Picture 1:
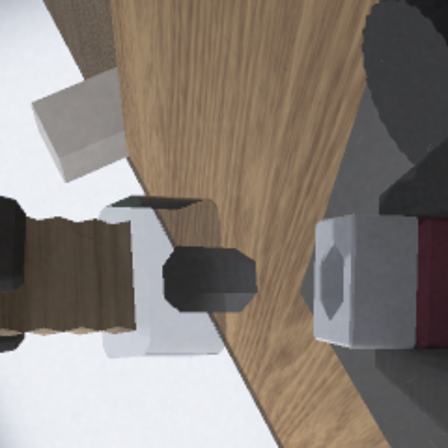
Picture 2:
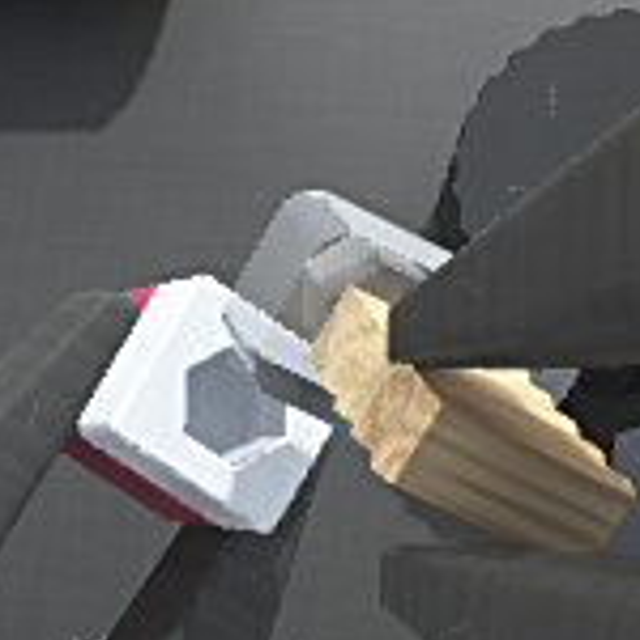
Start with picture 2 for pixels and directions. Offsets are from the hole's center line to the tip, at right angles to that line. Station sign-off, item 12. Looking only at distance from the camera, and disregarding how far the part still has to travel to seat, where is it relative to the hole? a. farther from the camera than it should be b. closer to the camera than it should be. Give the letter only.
a

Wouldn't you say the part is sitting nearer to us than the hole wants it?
No

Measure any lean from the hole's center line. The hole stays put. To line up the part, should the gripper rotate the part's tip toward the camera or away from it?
Rotate the tip 16° toward the camera.

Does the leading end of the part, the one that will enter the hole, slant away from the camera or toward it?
away

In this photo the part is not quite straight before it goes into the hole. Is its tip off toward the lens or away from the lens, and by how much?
Away from the lens, 16°

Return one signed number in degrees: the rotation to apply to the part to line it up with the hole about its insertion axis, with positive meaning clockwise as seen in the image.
8

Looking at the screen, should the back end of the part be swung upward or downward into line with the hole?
upward

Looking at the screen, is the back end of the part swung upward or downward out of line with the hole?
downward

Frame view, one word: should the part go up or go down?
down
